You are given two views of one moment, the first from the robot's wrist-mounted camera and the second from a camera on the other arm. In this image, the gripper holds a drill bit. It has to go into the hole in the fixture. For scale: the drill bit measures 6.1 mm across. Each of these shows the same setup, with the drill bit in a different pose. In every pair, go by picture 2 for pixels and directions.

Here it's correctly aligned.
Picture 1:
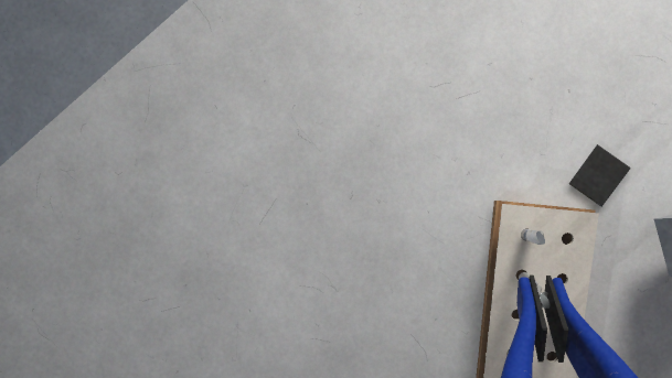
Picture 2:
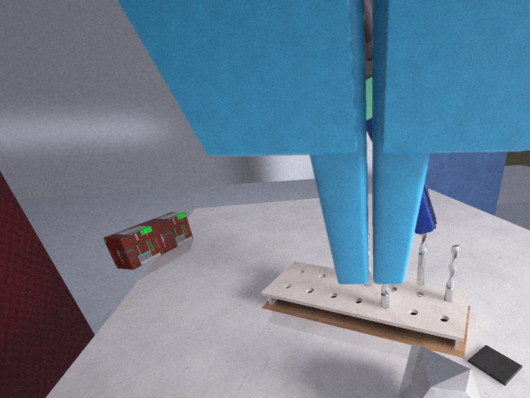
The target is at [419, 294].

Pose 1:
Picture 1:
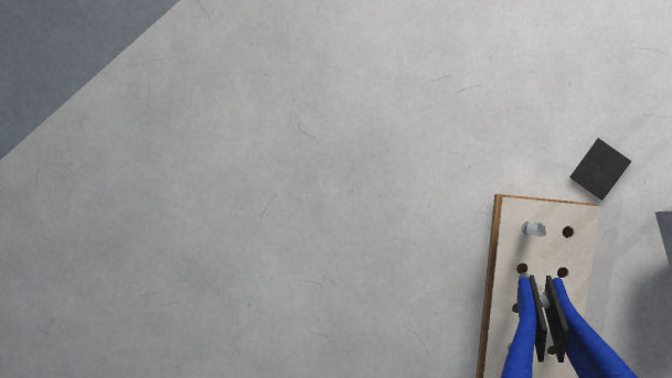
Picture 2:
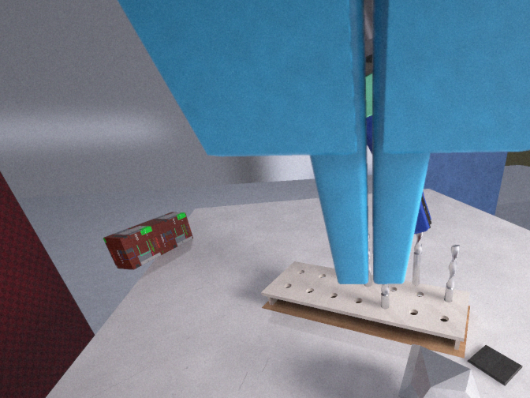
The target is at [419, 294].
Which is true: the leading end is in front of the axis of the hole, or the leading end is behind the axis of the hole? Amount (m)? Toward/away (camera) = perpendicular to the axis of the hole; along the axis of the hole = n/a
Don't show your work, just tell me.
Behind, 0.0005 m
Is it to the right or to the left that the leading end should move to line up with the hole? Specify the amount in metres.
Right, 0.0036 m
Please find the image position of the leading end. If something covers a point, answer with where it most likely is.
[416, 283]

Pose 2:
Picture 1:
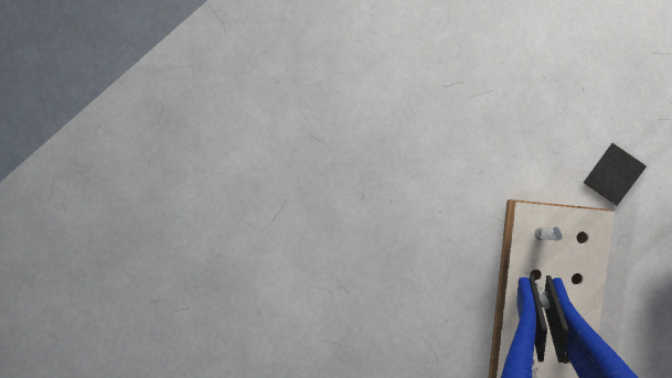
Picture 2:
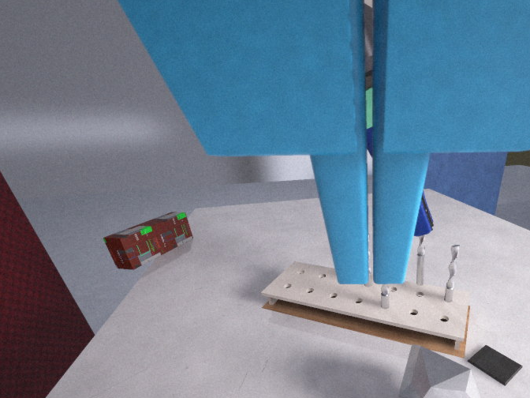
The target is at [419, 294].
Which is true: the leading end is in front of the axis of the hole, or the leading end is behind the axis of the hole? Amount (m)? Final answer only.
Behind, 0.0070 m
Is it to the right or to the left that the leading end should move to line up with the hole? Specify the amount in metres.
Right, 0.0004 m
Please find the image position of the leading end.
[420, 283]

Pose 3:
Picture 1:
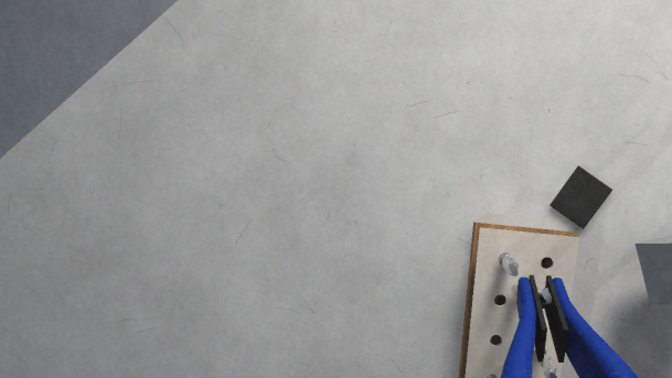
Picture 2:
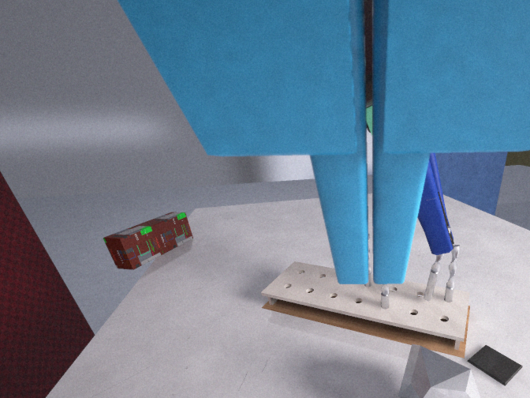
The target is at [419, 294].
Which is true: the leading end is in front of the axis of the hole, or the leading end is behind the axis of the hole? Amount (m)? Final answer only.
In front, 0.0086 m
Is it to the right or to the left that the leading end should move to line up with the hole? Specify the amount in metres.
Left, 0.0061 m
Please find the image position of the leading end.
[427, 298]

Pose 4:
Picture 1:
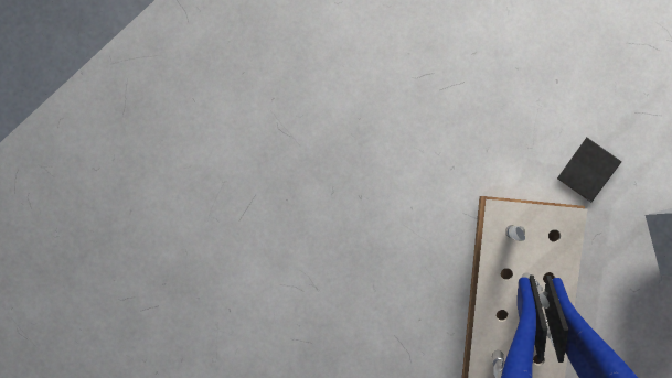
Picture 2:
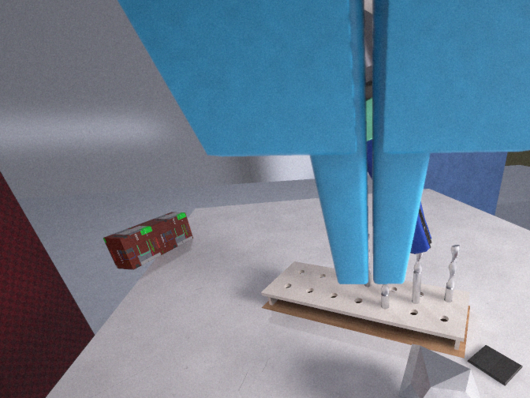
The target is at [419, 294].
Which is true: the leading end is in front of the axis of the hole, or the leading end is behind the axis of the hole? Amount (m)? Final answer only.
In front, 0.0104 m
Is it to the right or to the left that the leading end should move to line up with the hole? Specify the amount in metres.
Right, 0.0028 m
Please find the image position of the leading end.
[415, 302]
